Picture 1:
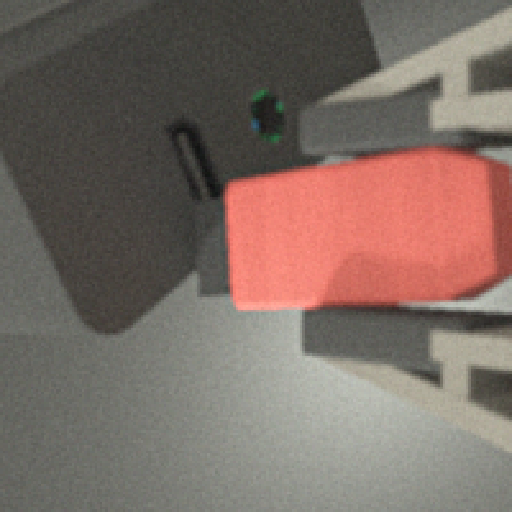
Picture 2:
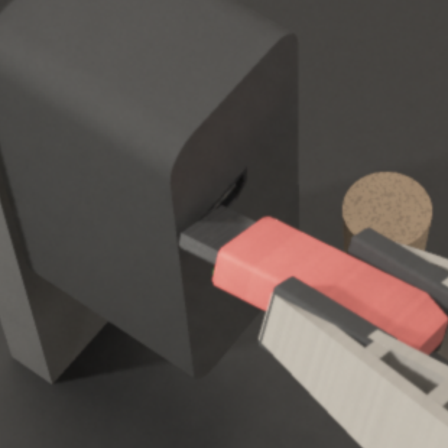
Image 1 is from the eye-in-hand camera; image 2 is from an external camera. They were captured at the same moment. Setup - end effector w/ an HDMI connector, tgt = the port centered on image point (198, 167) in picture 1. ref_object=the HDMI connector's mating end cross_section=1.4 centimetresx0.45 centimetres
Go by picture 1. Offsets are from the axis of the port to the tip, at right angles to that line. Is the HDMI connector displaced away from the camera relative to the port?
No

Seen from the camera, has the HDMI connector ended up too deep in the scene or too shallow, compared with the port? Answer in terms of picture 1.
Too shallow

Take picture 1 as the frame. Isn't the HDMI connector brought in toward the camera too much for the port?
Yes

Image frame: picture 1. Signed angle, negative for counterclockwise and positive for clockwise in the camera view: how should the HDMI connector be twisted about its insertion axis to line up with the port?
-28.7°

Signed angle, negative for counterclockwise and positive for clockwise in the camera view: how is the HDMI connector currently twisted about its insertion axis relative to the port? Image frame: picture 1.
28.7°

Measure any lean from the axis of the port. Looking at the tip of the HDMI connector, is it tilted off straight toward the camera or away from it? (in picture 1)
Away

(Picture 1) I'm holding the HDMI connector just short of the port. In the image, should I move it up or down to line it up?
up

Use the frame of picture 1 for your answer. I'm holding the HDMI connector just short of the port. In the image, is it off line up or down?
down

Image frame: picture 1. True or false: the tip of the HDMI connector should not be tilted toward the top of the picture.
False
